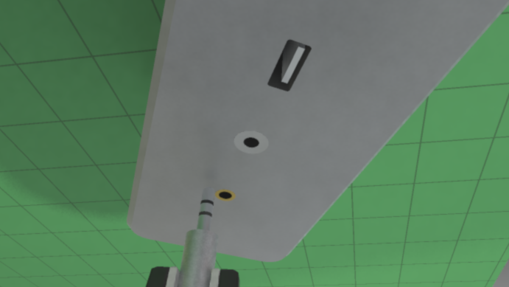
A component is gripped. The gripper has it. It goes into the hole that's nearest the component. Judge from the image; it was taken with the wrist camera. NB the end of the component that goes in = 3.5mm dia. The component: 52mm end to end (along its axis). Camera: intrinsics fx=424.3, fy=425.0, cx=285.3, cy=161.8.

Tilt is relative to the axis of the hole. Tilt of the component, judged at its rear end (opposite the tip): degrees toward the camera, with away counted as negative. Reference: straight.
-5°
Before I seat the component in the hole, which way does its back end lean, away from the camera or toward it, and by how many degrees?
Away from the camera, by 5 degrees.
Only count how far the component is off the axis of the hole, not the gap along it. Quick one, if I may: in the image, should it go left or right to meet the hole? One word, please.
right
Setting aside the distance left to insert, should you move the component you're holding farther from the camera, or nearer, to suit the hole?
Farther
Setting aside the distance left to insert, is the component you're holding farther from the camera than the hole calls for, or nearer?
Nearer
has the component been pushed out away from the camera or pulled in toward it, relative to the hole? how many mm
pulled in toward the camera, 5.0 mm
